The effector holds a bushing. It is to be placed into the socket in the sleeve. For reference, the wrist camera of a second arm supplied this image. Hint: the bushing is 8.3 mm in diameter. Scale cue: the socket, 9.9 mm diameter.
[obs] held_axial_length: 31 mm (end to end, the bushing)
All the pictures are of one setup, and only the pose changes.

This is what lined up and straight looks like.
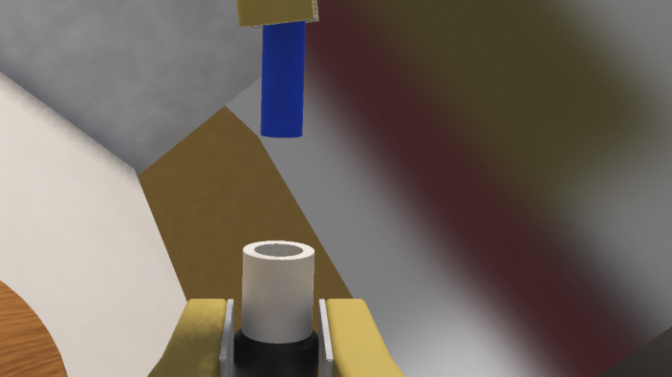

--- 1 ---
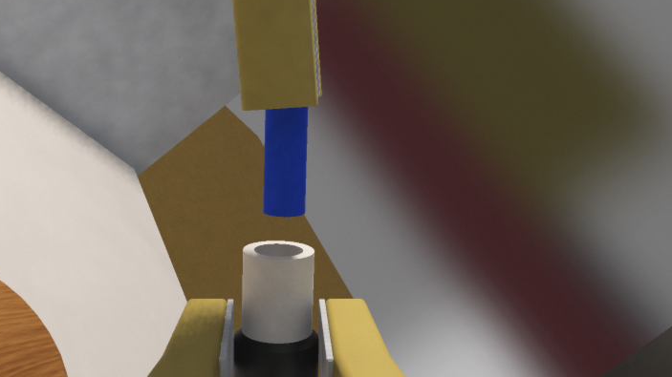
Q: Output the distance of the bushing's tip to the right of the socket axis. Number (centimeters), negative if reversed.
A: 0.09
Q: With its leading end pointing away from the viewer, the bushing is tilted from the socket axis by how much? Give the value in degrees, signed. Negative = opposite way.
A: 0.0

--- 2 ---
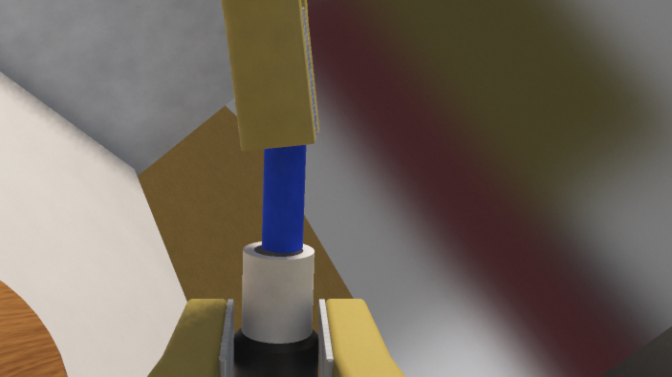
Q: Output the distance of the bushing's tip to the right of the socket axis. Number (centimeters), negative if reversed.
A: 0.07
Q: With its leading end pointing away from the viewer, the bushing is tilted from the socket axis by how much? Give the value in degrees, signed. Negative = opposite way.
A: 2.3

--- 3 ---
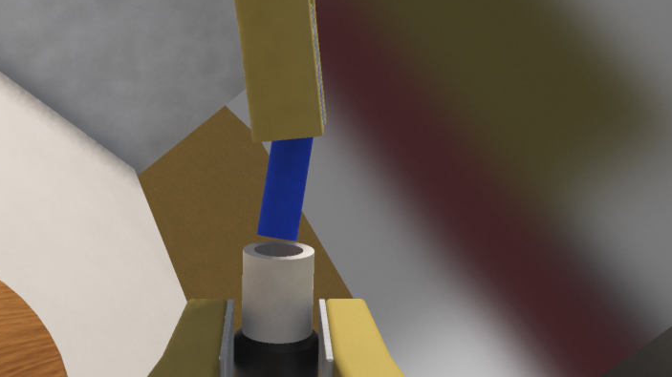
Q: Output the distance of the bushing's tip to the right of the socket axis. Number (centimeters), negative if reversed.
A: -0.04
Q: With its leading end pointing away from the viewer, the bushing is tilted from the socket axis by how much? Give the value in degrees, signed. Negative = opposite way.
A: -11.1
